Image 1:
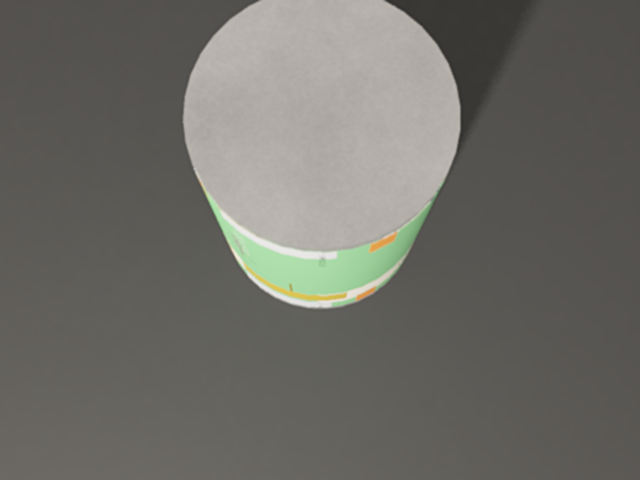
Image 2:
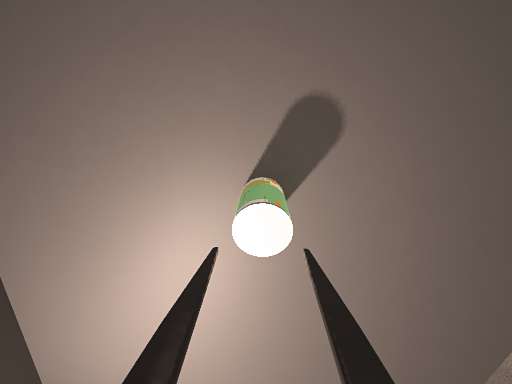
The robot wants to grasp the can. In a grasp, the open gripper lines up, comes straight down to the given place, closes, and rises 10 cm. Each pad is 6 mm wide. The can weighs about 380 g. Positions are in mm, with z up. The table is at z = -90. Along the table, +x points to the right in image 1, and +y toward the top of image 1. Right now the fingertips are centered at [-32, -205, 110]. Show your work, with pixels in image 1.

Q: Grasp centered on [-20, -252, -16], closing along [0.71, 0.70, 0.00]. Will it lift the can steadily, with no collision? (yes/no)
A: Open fingertips: [263, 253] and [407, 116]
Their height above the table: 74 mm
Way in: a finger hits the can at [431, 65].
Answer: no
